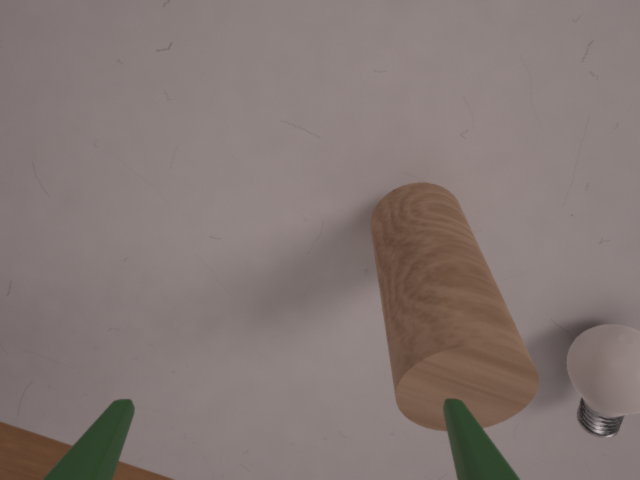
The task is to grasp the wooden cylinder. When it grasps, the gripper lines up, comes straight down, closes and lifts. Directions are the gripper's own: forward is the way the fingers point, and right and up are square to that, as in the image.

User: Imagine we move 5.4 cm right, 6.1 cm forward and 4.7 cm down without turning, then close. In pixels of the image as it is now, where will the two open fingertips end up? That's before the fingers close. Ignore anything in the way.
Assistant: (334, 345) and (523, 345)

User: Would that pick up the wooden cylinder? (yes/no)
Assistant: yes

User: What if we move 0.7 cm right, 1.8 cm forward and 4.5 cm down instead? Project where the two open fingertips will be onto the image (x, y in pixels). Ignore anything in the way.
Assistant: (203, 437) and (434, 437)

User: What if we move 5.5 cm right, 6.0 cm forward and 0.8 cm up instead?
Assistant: (338, 243) and (567, 242)

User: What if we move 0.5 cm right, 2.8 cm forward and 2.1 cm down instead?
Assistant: (191, 369) and (430, 368)

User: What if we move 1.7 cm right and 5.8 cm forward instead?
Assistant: (232, 263) and (455, 262)
